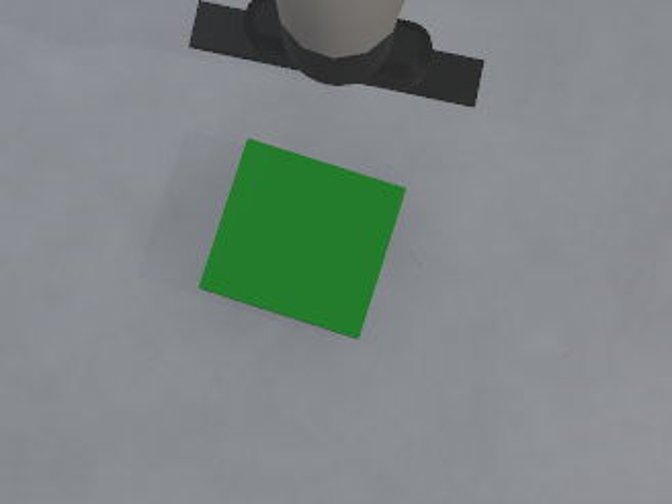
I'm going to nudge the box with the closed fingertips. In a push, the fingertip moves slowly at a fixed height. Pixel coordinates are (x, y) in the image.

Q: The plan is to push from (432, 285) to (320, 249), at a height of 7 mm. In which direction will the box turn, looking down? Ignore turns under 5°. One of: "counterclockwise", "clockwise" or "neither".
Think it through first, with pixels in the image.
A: In the image, it goes mostly left.
The center of mass is at (303, 240).
The push's line passes through the center of mass.
Pushing left, through the center of mass, slides it with almost no turn.
Answer: neither
